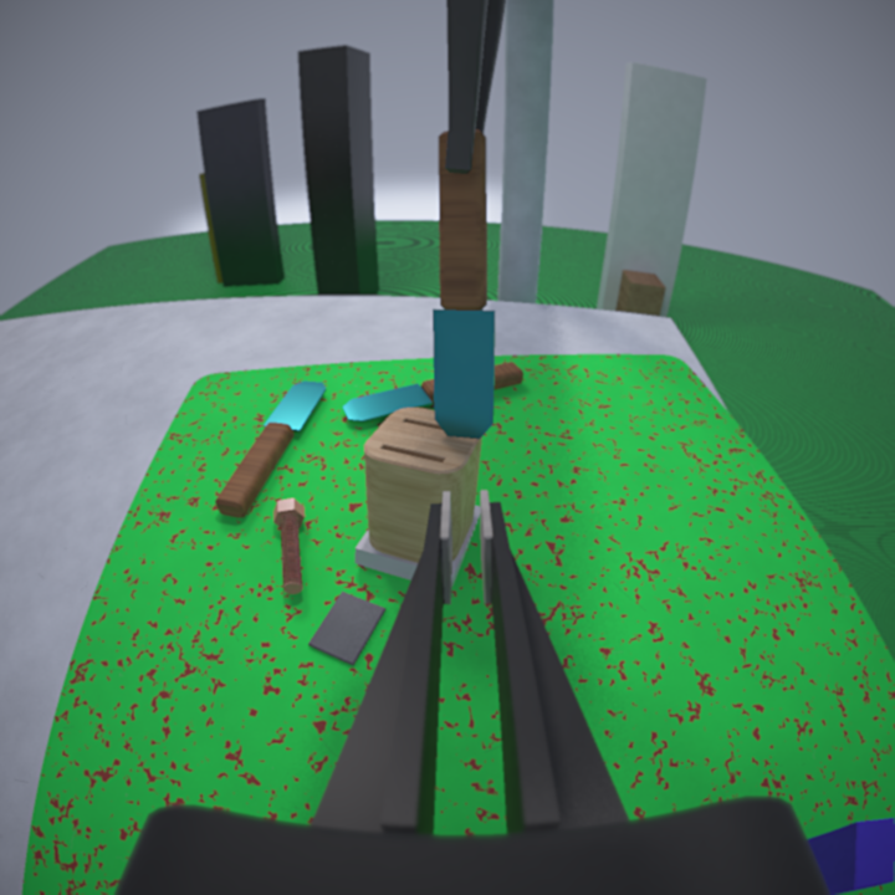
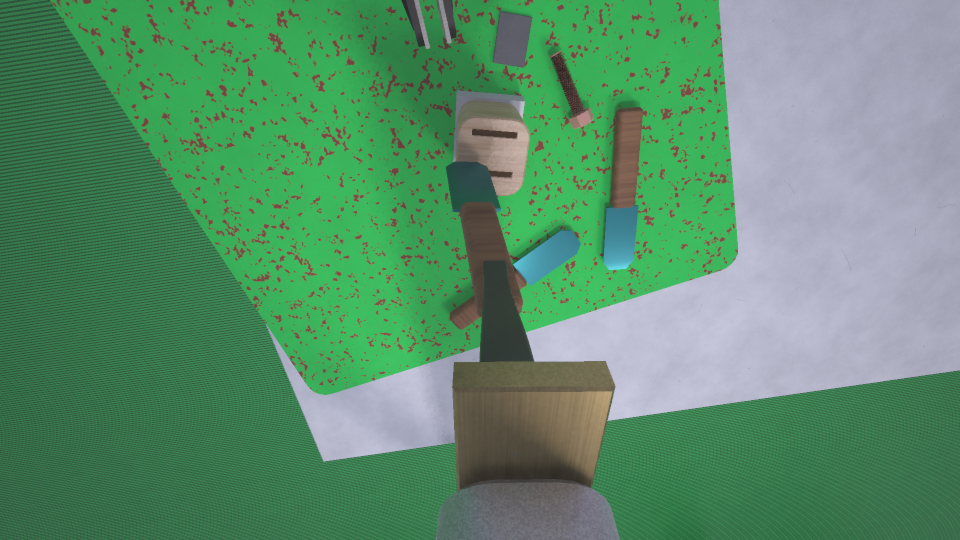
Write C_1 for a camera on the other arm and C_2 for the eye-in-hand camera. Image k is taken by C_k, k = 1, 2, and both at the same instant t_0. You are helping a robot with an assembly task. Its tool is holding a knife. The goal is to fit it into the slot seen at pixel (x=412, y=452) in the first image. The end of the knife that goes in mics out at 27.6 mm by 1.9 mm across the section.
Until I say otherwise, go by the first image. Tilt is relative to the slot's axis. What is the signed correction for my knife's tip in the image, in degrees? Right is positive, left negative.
-4°
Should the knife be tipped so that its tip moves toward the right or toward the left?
Its tip should move toward the left.
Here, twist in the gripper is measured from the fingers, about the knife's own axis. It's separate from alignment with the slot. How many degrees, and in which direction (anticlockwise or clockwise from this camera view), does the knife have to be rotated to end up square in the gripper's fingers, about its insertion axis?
2°, anticlockwise
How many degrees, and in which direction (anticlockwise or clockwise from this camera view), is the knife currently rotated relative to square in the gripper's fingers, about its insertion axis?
2°, clockwise
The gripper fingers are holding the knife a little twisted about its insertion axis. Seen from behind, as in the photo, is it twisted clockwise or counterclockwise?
Clockwise
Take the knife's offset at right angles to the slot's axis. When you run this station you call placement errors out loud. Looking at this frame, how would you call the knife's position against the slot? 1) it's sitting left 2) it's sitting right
2
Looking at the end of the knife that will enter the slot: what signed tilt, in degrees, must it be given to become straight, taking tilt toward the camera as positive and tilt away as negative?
-10°
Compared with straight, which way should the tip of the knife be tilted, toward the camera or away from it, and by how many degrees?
Away from the camera, 10°
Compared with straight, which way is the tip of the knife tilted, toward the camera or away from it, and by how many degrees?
Toward the camera, 10°
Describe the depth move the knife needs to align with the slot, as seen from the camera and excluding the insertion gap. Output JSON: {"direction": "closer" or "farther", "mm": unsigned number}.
{"direction": "closer", "mm": 13.7}
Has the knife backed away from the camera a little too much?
Yes
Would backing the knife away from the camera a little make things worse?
Yes
